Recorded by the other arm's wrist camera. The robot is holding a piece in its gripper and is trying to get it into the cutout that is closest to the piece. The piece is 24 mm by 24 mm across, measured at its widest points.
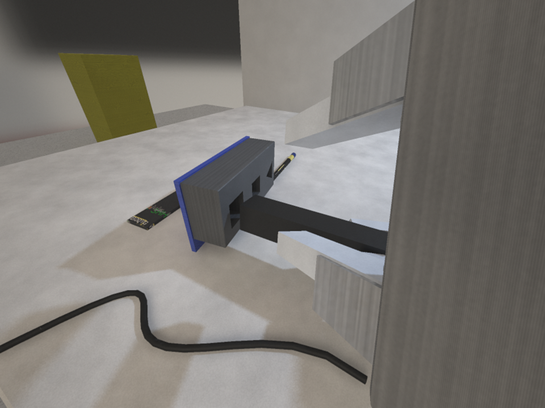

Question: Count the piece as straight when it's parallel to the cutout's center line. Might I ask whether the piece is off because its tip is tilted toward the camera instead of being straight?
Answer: No
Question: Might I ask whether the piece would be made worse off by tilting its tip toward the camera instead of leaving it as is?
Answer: No
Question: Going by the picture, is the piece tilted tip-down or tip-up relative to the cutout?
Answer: tip-up
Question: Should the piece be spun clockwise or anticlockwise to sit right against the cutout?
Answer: anticlockwise
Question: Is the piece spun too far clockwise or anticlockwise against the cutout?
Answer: clockwise
